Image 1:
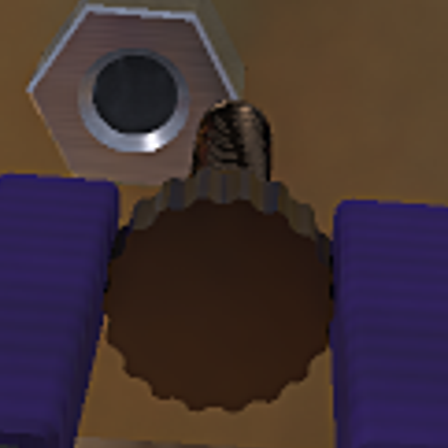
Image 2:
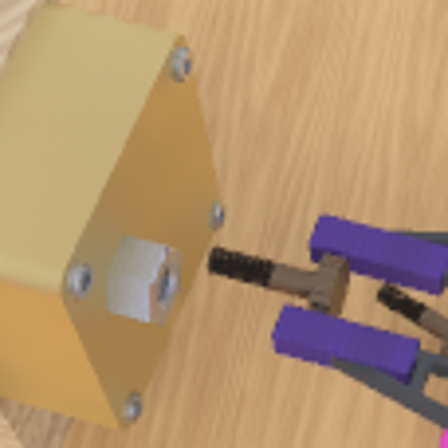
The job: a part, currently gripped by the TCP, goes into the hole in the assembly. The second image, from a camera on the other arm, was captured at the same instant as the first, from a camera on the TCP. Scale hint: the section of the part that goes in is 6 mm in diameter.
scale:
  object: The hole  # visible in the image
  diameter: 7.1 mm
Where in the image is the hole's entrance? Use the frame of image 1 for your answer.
(134, 100)
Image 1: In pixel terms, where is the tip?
(234, 133)
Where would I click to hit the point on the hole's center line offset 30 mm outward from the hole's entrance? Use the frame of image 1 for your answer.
(86, 274)
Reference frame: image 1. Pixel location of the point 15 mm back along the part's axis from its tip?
(226, 218)
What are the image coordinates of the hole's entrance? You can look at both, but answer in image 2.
(167, 286)
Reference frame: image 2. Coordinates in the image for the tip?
(212, 259)
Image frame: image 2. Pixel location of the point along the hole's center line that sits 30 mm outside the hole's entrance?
(308, 324)
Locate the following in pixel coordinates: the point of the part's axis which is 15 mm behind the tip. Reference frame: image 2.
(282, 278)
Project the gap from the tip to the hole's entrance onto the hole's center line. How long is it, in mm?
7 mm
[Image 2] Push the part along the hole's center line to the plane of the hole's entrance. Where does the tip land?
(182, 251)
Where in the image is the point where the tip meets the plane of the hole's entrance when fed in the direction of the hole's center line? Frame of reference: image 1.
(236, 103)
